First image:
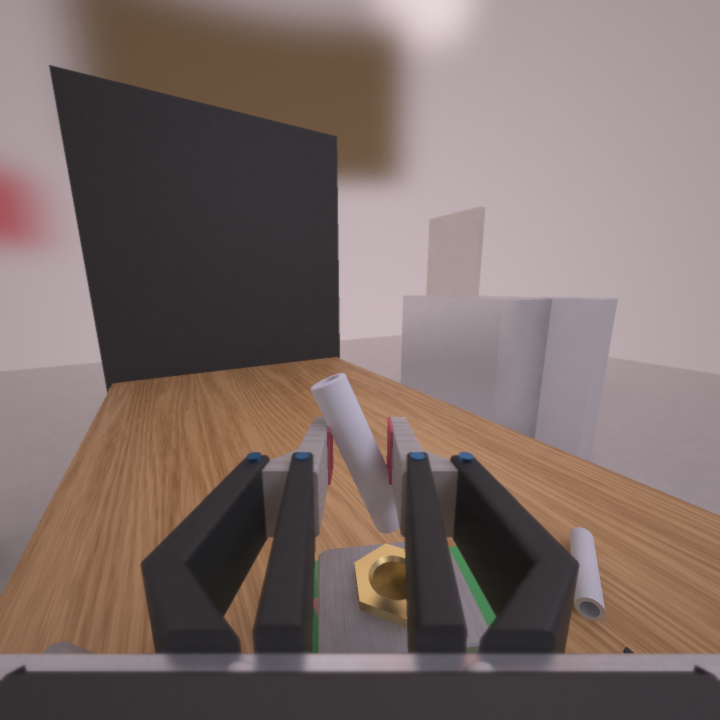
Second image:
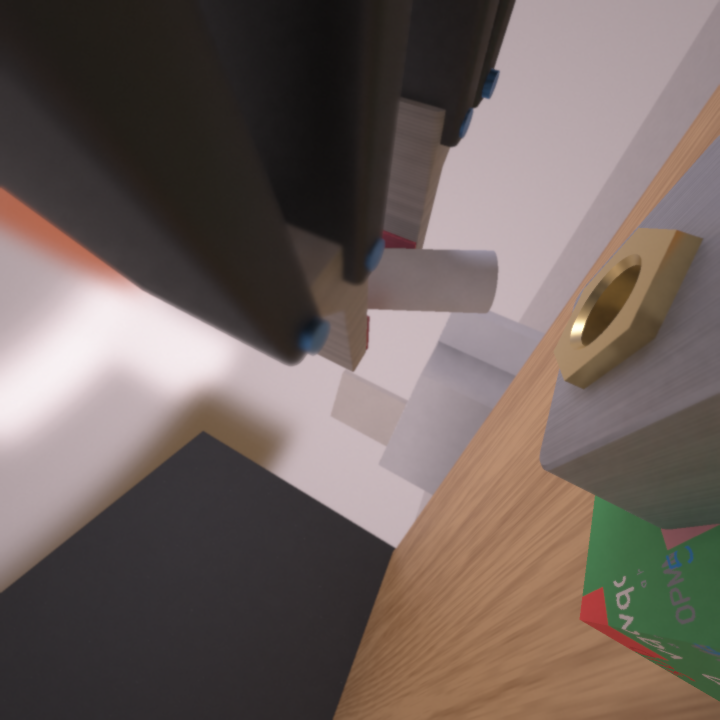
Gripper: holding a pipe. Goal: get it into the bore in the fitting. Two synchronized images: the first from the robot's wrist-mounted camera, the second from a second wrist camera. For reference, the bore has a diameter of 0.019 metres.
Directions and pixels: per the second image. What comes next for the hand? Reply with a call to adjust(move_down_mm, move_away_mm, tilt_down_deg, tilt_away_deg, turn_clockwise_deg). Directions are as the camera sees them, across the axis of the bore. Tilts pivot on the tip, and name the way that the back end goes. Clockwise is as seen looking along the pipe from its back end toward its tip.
adjust(-4.6, -3.2, -19, 15, 0)
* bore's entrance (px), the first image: (394, 576)
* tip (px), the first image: (391, 519)
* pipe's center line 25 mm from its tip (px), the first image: (368, 469)
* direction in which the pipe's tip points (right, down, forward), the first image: [0.40, 0.91, 0.14]
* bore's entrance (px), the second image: (601, 304)
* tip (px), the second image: (488, 282)
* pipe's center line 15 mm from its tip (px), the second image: (426, 280)
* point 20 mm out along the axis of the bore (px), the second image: (512, 269)
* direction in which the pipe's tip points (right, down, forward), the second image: [0.99, 0.05, -0.09]
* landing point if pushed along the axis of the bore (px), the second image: (584, 321)
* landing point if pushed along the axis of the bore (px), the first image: (390, 565)
